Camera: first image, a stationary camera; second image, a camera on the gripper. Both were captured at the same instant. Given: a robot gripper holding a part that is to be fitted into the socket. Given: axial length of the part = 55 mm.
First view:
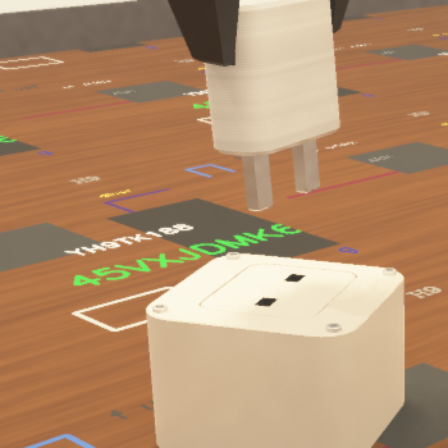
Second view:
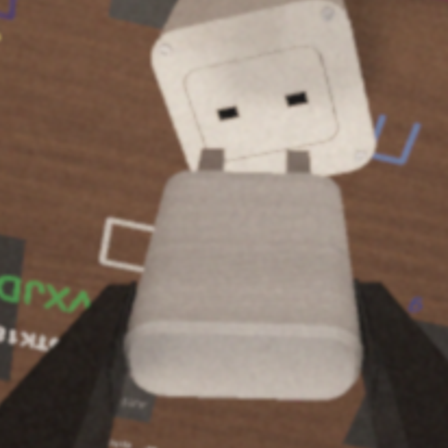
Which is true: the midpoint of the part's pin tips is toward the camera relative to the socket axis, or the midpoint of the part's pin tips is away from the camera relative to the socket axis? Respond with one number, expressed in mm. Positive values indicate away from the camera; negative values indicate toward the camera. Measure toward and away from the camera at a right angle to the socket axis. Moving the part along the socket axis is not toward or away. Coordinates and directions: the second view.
-2.1

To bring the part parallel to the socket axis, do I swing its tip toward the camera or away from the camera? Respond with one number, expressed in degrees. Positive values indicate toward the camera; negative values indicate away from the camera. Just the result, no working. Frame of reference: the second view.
-3.8

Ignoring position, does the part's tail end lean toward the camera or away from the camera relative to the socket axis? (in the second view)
Away

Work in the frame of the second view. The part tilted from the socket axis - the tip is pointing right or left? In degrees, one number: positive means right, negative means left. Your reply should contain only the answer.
-0.7

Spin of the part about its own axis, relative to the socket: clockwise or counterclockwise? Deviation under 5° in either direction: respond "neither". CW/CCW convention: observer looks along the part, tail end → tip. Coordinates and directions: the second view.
Clockwise

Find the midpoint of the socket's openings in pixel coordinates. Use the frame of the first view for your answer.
(280, 289)

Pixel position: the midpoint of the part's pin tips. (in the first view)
(284, 199)

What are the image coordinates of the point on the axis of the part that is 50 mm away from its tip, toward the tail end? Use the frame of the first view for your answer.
(267, 16)

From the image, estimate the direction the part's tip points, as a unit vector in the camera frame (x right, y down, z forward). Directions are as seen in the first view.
[0.03, 0.93, 0.36]

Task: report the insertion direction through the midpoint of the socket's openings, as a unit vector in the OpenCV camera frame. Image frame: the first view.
[-0.03, 0.92, 0.39]

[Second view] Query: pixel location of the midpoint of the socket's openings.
(262, 106)

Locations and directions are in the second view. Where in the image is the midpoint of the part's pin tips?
(255, 153)

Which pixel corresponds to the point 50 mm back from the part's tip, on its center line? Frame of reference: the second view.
(244, 338)

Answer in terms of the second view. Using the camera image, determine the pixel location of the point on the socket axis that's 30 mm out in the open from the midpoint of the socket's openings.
(257, 167)

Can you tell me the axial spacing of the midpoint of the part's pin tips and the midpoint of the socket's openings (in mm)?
27.0 mm

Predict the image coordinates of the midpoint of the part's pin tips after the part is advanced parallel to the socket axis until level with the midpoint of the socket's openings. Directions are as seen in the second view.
(259, 100)

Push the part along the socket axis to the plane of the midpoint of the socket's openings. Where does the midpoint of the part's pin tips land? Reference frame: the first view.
(288, 290)

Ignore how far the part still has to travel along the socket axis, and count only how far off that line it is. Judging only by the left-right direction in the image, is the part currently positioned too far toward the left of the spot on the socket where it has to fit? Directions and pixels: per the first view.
No

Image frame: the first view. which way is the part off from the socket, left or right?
right
